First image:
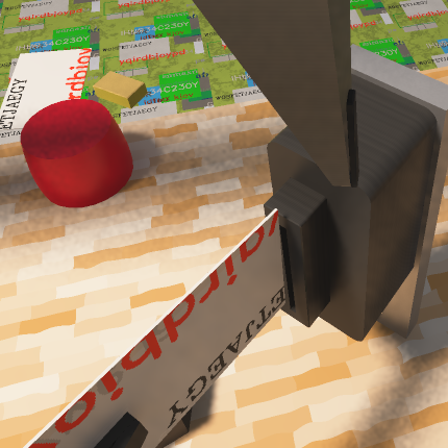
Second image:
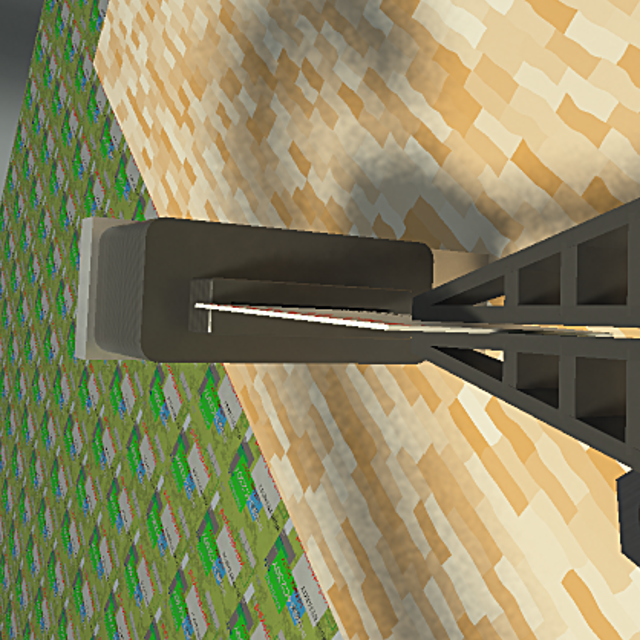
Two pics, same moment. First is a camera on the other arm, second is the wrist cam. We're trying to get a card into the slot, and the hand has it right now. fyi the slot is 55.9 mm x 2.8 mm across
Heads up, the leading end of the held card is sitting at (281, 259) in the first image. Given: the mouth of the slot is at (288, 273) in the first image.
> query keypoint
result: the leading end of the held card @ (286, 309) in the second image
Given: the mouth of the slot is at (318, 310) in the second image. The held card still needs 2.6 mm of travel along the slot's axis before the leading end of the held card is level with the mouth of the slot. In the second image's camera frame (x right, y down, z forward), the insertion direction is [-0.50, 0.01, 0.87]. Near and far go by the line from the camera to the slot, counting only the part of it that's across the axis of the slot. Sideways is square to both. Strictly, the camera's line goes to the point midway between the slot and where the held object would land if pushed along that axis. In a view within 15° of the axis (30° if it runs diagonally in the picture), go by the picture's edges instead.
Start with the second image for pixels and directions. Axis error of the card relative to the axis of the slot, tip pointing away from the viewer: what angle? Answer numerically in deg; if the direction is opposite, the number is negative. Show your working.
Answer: If it were straight, the card would be seen about 31° from end-on
It's seen about 28° from end-on
Its tail end leans 31 - 28 = 3° toward the viewer, so its tip points away from the viewer
Answer: 3
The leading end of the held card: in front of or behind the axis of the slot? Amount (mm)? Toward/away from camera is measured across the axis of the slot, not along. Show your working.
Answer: The second image: tip at (286, 309), slot at (318, 310)
The first image: tip at (281, 259), slot at (288, 273)
Let g be the gap along the axis, d the offset away from the second image's camera, and s the offset downward in the second image
s ≈ 0.0 mm
In the second image it looks -8.8 mm out along the axis: 0.54 g + 0.84 d = -8.8
In the first image it looks -1.7 mm out along the axis: 0.93 g + 0.34 d + 0.14 s = -1.7
Solving: g = 2.6 mm, d = -12.2 mm
Answer: In front, 12.2 mm
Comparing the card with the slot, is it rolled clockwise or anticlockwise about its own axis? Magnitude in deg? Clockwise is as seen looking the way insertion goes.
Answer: 0°
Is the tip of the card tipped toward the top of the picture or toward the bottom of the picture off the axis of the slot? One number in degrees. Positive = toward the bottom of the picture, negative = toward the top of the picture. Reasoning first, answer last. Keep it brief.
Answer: Tip at (286, 309)
50 mm back along its center line: (393, 319)
If it were straight, that would be at (401, 314)
The difference has a component of 5.6 px toward the bottom of the picture
At about 4.53 px/mm, that's 5.6 / 4.53 = 1.2 mm
Its tail end leans asin(1.2 / 50) = 1° that way, so its tip points toward the top of the picture
Answer: -1
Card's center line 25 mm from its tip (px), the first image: (227, 315)
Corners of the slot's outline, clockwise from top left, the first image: (279, 224), (286, 228), (296, 313), (290, 309)
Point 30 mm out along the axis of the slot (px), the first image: (229, 341)
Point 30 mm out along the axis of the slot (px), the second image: (383, 313)
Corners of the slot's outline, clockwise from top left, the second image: (231, 301), (396, 309), (396, 318), (230, 312)
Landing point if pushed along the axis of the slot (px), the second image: (282, 308)
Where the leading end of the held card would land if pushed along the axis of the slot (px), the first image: (286, 254)
